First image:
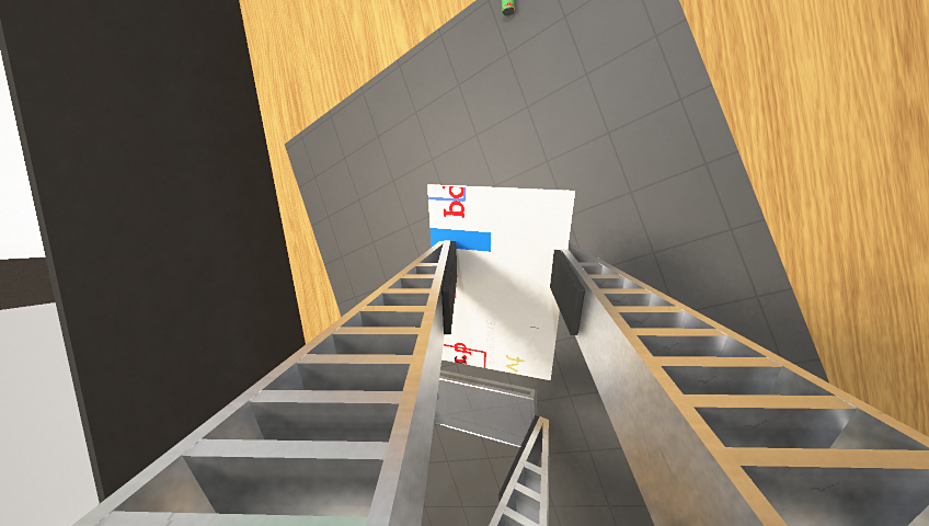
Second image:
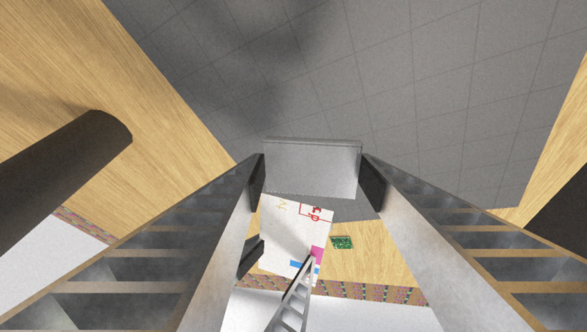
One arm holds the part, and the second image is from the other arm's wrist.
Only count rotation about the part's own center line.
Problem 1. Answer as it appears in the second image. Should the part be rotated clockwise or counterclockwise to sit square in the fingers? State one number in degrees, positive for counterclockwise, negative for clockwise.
-14
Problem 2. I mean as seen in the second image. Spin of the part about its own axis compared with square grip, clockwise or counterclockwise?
Counterclockwise
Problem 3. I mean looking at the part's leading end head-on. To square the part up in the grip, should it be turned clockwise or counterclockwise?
Clockwise
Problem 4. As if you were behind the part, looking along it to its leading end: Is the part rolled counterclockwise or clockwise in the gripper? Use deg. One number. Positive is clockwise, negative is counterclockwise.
+14
